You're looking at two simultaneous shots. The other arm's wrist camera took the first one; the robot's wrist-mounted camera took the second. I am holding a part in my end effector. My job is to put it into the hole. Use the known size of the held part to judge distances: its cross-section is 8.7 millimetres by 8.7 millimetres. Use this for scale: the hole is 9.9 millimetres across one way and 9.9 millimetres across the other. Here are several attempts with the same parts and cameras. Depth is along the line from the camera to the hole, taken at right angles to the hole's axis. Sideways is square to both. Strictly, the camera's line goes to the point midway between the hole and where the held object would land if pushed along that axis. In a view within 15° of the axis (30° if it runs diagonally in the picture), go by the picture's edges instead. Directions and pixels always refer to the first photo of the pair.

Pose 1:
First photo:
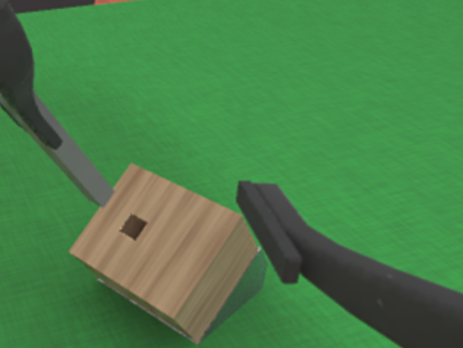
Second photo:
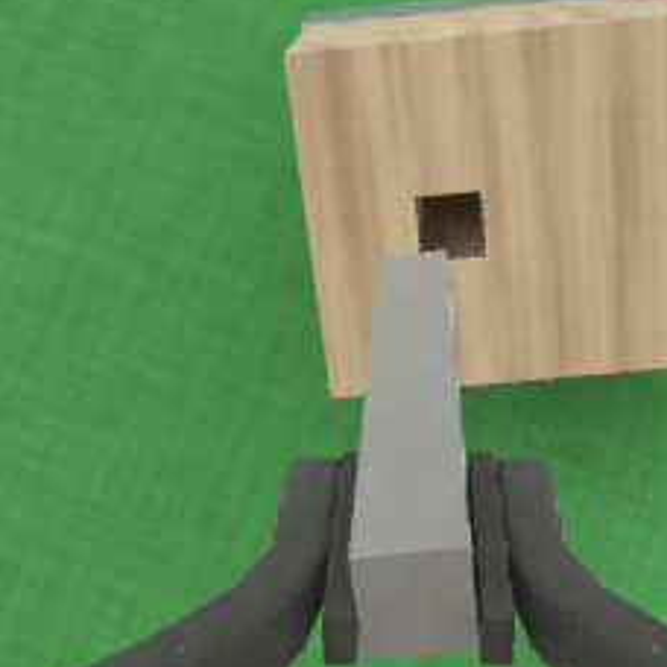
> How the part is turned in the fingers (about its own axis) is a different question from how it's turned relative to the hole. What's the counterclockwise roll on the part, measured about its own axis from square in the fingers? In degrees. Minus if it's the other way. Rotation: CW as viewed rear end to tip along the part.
6.4

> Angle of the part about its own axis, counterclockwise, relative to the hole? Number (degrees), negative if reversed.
0.7

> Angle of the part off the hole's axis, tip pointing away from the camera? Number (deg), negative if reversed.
0.5
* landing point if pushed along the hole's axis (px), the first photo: x=124, y=222

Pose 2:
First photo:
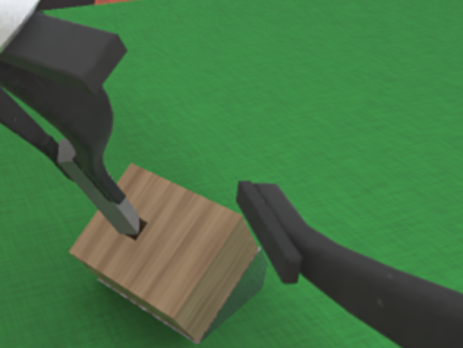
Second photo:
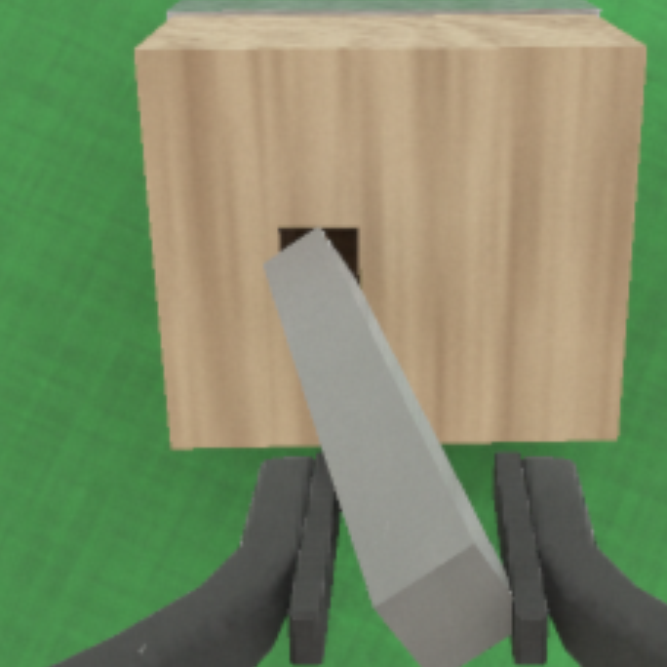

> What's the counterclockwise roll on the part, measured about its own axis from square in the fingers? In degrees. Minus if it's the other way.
31.4

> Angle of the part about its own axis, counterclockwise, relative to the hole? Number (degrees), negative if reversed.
31.6

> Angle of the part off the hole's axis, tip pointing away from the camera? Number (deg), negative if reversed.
9.3
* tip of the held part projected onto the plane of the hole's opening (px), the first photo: x=130, y=226

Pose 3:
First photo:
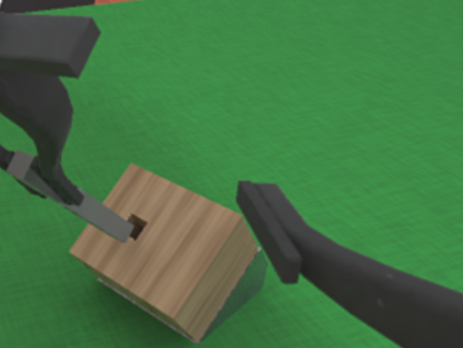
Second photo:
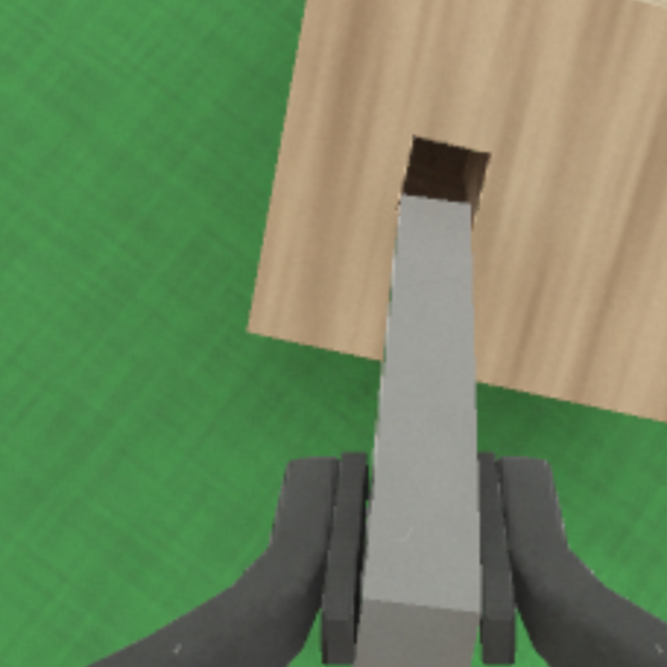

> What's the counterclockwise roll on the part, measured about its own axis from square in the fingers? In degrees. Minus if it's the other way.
-7.8

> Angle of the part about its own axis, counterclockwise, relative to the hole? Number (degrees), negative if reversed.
5.0

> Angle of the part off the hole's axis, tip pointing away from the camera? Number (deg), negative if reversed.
2.8
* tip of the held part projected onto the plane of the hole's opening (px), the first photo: x=126, y=235

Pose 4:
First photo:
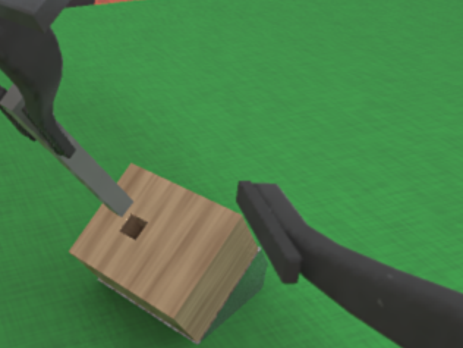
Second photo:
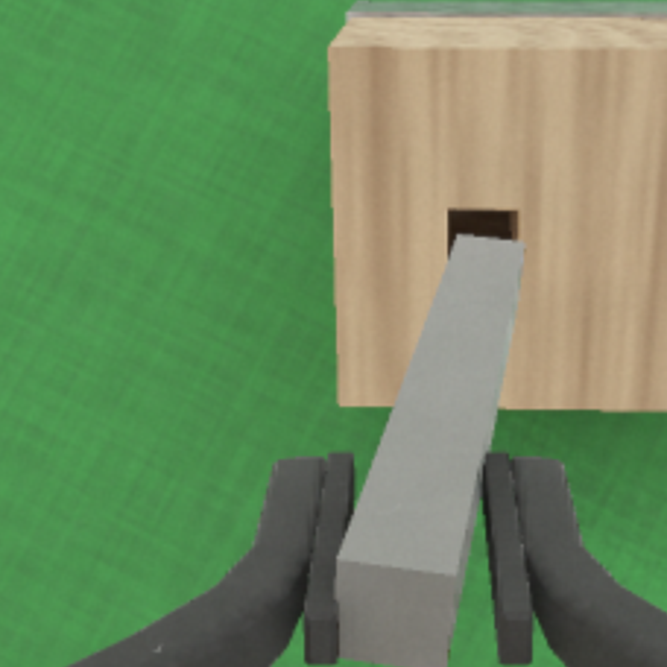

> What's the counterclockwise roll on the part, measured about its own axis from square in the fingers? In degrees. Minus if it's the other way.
-4.4

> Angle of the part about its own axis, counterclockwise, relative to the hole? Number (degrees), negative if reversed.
-4.6

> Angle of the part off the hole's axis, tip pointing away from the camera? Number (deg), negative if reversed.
-4.7
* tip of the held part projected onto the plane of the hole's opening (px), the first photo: x=136, y=224
